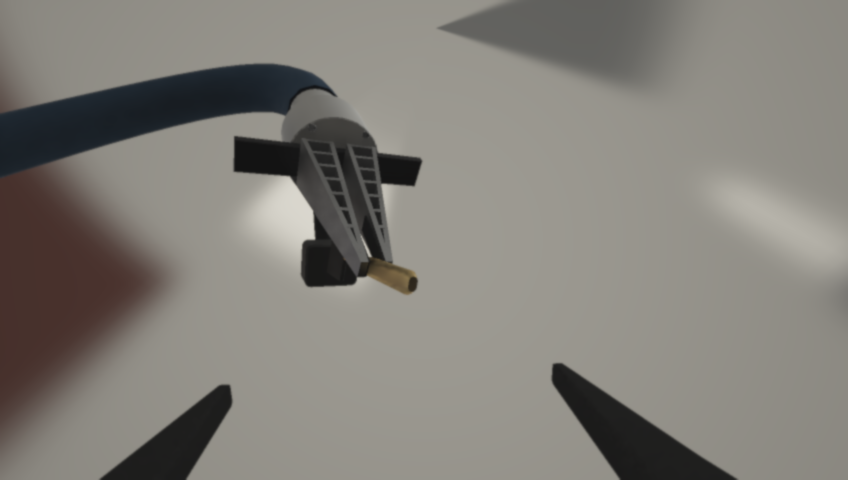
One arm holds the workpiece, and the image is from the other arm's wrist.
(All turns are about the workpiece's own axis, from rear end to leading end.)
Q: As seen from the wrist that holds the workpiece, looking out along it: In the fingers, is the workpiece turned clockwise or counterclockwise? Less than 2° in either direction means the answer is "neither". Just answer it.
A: counterclockwise
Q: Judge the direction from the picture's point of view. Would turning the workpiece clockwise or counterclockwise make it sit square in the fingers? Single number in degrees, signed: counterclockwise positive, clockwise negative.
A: +8
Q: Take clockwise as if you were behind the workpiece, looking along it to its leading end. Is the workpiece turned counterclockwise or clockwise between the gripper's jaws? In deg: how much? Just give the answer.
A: 8° counterclockwise
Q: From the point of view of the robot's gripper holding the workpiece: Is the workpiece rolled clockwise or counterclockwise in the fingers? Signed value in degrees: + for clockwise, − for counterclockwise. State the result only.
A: -8
